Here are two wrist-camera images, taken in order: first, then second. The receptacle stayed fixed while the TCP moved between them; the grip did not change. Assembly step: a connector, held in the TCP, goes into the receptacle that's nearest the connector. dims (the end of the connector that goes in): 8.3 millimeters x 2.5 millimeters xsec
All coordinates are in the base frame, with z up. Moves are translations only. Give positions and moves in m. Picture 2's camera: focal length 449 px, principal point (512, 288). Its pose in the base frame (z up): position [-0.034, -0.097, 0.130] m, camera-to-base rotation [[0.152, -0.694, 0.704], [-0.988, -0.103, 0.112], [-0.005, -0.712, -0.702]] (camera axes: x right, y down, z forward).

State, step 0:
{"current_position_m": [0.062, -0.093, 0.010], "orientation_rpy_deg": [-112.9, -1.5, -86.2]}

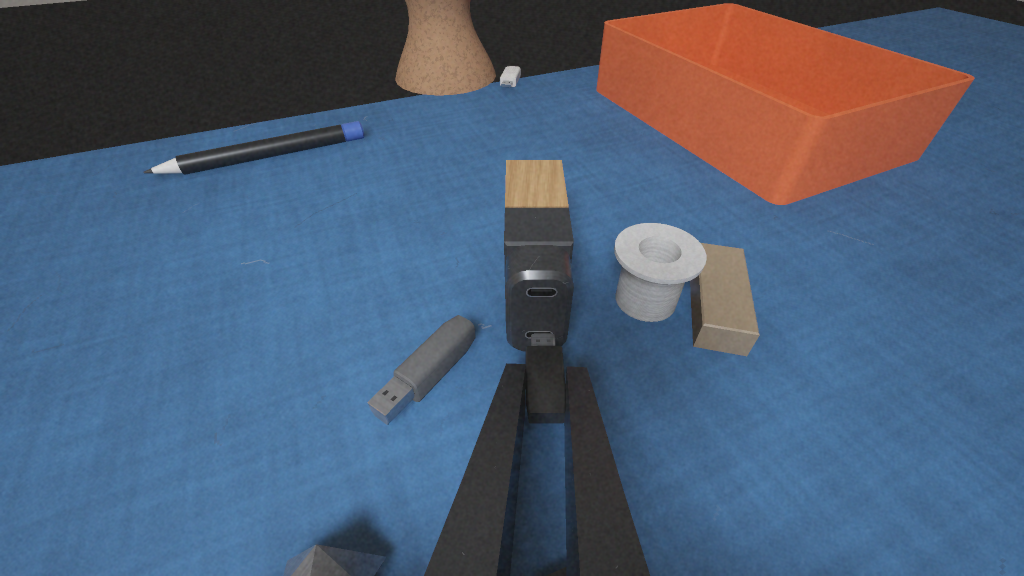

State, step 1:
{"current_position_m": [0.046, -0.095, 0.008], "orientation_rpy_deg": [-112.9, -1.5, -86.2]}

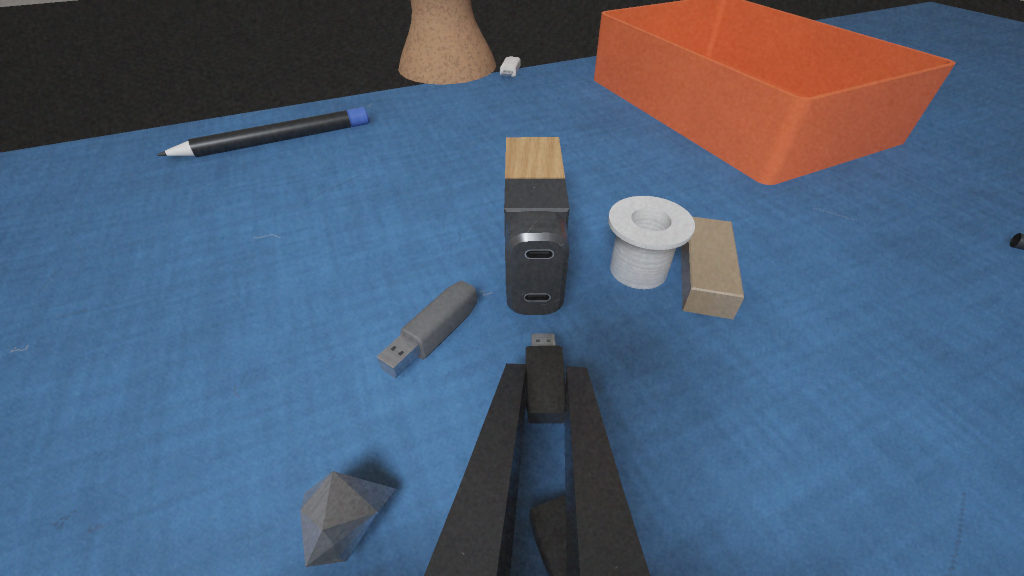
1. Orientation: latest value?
[-112.9, -1.5, -86.2]
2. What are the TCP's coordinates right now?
[0.046, -0.095, 0.008]
